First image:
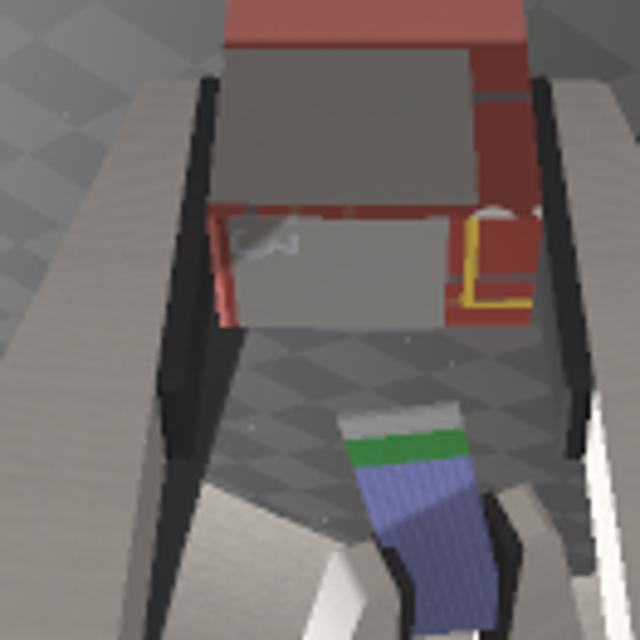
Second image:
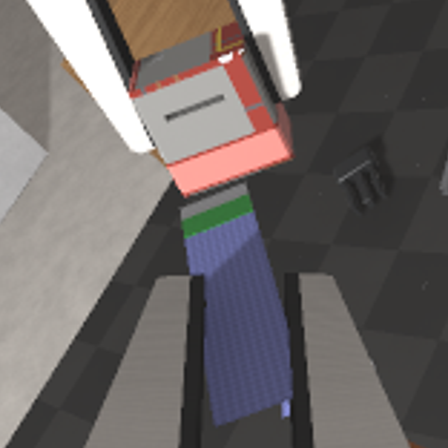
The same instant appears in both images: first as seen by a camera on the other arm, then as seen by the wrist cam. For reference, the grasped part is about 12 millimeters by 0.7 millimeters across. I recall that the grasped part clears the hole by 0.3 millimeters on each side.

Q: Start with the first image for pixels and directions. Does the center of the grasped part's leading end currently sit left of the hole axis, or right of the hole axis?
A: Right
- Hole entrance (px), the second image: (195, 108)

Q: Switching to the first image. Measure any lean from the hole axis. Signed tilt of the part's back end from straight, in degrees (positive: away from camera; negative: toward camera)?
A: -2°

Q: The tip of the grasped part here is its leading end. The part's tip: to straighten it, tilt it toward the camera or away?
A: Toward, by 2°.
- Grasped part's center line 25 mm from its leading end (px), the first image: (429, 523)
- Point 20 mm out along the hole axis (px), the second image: (191, 159)
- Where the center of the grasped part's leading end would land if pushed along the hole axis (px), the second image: (216, 113)
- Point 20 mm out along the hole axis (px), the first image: (361, 378)
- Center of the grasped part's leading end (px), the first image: (397, 411)

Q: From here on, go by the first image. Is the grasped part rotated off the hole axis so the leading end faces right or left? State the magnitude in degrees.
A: Left, 9°
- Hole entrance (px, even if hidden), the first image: (360, 257)

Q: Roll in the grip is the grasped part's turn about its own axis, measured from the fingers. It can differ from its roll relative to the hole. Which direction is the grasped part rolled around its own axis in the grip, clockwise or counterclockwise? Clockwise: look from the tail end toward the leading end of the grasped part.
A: Counterclockwise
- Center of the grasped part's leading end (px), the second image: (213, 197)
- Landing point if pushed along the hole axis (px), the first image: (401, 232)
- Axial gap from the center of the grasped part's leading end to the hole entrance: 31 mm
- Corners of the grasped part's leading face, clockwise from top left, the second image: (179, 208), (244, 182), (246, 185), (181, 212)
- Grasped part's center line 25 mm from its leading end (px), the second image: (230, 275)

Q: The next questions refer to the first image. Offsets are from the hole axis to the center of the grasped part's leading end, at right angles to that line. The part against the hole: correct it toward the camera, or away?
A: toward the camera

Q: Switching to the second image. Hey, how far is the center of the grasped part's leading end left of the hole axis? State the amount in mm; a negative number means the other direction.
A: -4

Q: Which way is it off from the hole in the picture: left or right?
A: Right
